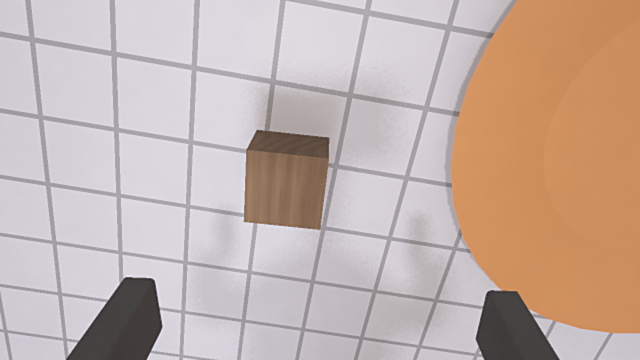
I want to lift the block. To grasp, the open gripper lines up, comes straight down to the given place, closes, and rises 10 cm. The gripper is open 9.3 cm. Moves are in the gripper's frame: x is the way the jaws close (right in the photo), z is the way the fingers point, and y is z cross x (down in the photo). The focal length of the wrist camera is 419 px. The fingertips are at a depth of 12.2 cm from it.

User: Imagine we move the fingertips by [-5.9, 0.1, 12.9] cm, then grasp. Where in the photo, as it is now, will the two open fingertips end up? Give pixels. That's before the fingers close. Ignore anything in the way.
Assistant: [141, 147] and [303, 153]

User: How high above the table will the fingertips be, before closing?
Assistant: 1.1 cm

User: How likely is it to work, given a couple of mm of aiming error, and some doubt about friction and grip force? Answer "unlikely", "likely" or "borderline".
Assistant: unlikely
